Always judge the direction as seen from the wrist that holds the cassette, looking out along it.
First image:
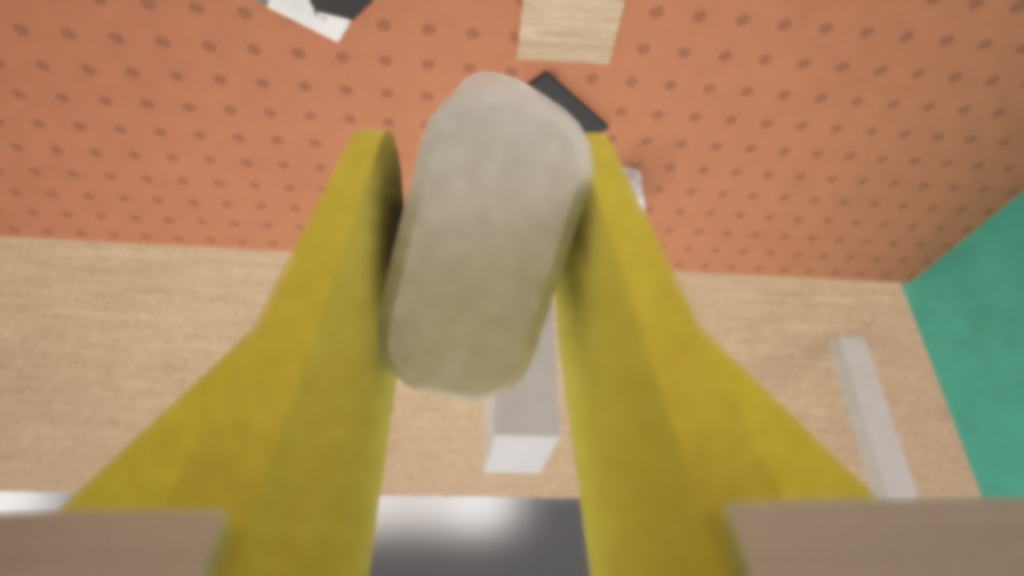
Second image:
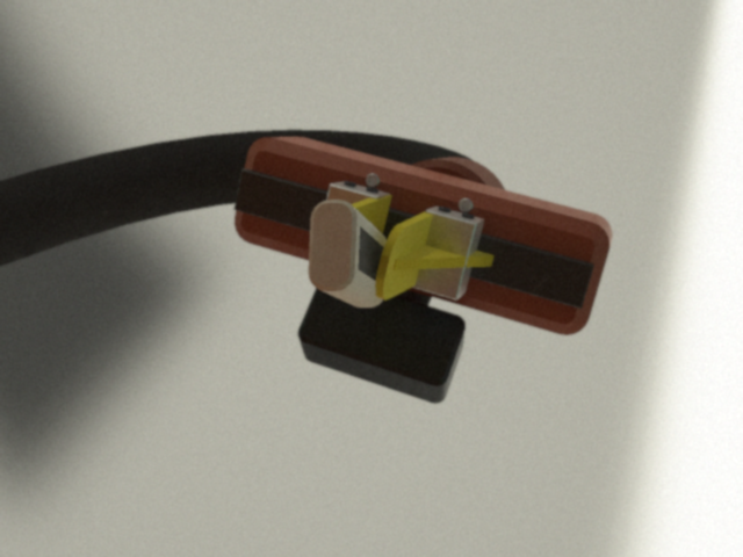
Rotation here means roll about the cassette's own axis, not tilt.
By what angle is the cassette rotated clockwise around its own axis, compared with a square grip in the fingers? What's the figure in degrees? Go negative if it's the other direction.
15.2
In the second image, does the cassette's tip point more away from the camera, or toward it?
Toward
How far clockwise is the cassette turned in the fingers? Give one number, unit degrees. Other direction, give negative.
15.2
